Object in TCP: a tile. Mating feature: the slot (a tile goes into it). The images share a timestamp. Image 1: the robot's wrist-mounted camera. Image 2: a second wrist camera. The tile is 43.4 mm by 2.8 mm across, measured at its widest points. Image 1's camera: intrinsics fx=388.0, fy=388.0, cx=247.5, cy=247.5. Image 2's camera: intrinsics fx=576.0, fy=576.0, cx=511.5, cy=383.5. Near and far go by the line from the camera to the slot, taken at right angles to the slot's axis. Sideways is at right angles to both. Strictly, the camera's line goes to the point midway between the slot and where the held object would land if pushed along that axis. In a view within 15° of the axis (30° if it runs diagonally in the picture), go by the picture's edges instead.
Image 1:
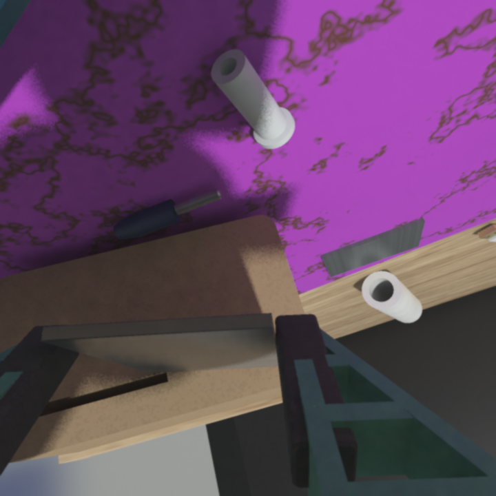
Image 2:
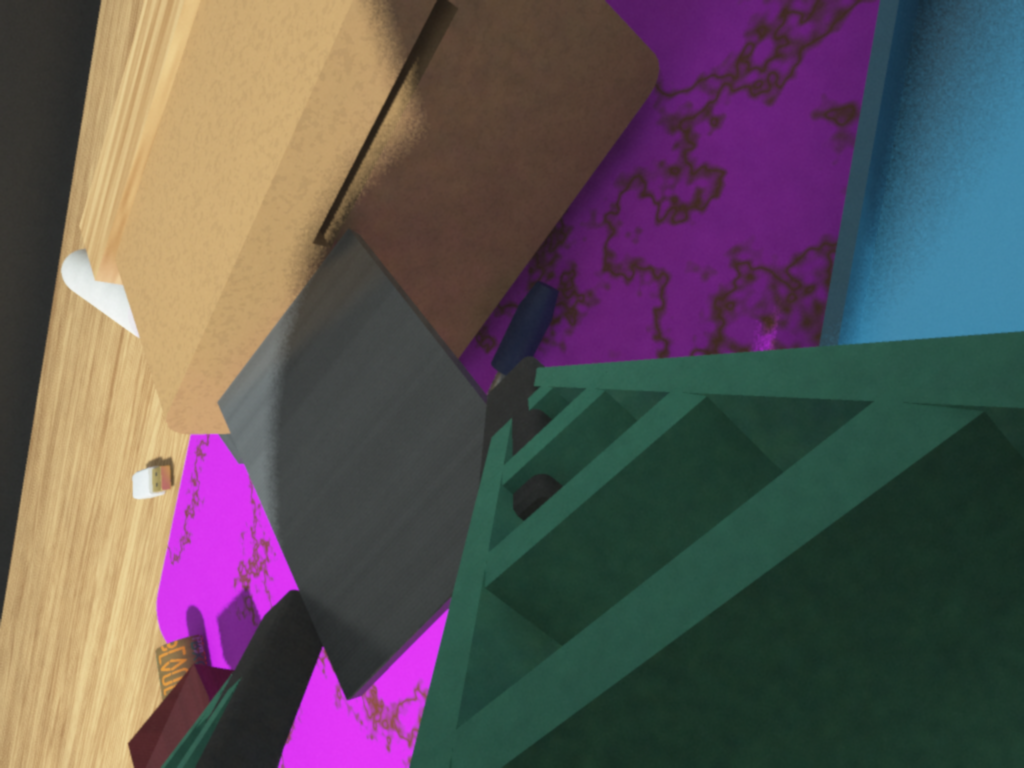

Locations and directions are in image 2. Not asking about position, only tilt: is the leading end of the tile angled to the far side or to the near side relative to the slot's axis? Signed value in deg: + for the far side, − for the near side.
3
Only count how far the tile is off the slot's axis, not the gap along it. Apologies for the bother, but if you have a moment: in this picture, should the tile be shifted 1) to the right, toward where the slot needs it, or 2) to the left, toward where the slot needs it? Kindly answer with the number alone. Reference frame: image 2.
1
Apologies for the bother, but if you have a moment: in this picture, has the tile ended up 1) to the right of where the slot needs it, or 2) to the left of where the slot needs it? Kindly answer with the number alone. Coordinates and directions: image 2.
2
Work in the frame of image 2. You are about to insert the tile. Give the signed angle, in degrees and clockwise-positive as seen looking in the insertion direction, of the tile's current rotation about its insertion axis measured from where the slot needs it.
+12°
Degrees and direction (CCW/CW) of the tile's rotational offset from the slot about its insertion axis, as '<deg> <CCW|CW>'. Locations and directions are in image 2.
12 CW
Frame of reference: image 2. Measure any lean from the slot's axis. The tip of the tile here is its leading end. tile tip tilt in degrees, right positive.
-3
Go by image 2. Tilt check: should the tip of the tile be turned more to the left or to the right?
right
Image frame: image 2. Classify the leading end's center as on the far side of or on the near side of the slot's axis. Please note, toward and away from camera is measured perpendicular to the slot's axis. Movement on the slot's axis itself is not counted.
far side
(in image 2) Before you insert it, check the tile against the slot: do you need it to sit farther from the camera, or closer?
Closer
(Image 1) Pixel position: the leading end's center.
[213, 365]
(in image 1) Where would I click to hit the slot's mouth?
[101, 393]
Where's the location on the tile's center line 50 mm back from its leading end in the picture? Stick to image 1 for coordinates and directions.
[172, 338]
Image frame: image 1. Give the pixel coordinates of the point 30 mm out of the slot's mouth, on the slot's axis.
[57, 385]
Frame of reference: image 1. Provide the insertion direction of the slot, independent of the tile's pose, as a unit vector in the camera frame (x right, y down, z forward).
[0.03, 0.41, 0.91]
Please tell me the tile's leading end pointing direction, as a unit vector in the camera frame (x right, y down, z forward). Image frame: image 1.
[0.09, 0.39, 0.92]
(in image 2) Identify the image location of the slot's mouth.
[379, 136]
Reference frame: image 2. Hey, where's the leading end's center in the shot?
[285, 320]
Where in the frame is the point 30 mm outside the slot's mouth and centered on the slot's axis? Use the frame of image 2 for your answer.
[467, 245]
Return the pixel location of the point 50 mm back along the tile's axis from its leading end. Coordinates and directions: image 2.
[408, 530]
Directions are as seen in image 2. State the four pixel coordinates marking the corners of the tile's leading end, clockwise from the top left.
[348, 227], [359, 234], [229, 404], [216, 401]
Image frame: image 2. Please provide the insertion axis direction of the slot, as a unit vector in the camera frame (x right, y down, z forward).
[-0.52, -0.71, 0.47]
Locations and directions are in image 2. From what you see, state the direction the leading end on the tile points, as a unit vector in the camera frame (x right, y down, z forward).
[-0.55, -0.66, 0.51]
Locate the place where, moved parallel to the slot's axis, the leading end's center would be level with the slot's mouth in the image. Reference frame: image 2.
[281, 312]
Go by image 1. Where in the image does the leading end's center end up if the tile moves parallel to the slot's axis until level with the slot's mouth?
[214, 366]
